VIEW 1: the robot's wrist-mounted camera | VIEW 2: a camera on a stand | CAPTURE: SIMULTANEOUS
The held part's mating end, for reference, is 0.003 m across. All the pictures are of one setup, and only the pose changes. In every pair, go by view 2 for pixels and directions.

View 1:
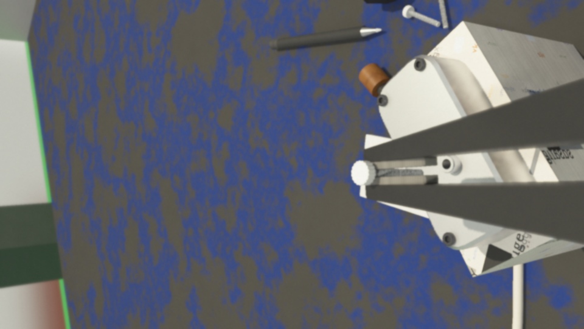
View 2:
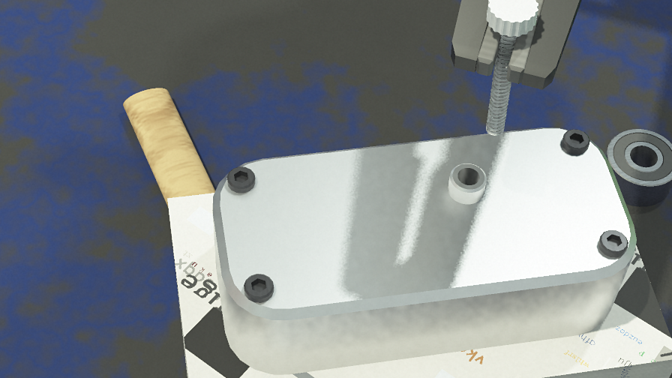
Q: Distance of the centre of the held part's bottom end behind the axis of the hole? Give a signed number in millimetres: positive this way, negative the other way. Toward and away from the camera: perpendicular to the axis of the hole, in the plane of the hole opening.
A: -0.2
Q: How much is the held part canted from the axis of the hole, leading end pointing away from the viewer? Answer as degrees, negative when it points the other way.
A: -1
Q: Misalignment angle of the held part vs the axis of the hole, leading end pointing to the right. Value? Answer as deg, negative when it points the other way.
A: 3
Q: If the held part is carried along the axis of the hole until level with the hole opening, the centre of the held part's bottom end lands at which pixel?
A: (483, 180)

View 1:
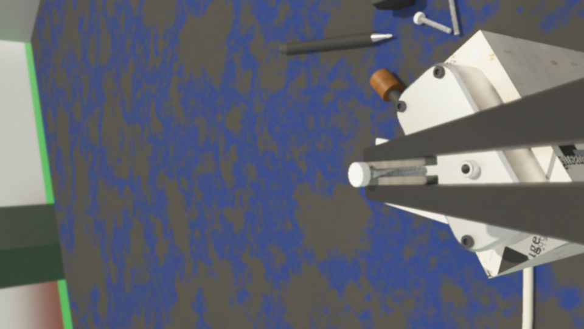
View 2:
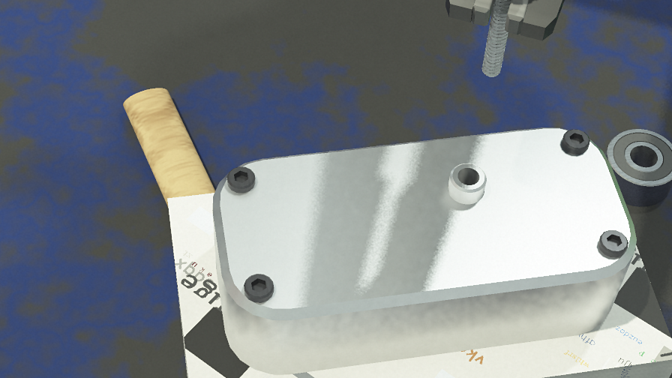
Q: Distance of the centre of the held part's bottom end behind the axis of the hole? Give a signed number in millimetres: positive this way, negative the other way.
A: 2.0
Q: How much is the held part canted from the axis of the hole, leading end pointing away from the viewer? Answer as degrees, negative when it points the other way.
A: 7
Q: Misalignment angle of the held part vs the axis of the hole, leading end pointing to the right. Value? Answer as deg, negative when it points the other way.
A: 1
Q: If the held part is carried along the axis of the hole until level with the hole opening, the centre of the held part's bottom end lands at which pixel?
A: (470, 167)
